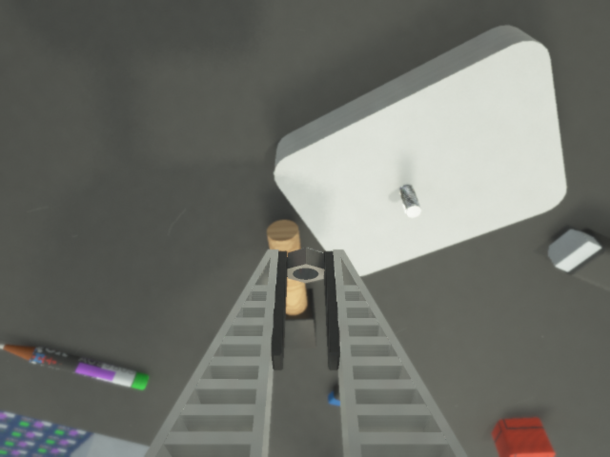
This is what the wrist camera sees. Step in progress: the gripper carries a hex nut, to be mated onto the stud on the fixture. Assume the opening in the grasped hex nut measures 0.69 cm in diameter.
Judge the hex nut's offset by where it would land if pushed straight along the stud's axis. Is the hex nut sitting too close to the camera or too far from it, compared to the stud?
Too close

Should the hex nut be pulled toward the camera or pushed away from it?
pushed

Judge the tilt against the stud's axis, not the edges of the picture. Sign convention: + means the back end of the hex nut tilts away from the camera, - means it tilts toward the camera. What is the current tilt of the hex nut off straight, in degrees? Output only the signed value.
+15

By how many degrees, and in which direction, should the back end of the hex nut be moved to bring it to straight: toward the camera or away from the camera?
15°, toward the camera

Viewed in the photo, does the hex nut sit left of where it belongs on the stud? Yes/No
Yes

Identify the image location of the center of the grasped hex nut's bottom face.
(305, 257)

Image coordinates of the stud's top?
(413, 211)

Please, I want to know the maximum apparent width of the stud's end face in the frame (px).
16 px

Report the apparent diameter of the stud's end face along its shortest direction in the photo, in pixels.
11 px

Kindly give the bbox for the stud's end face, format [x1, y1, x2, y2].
[406, 205, 421, 217]

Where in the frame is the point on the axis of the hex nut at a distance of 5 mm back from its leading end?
(305, 273)

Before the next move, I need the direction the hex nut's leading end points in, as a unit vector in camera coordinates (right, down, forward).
[0.00, -0.83, 0.55]

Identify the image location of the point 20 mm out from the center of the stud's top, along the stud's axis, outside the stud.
(426, 249)

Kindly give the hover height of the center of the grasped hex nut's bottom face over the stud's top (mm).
39.9 mm

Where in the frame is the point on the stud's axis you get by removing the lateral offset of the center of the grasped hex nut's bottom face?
(442, 295)

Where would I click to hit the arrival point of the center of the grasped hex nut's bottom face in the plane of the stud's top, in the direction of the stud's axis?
(305, 174)
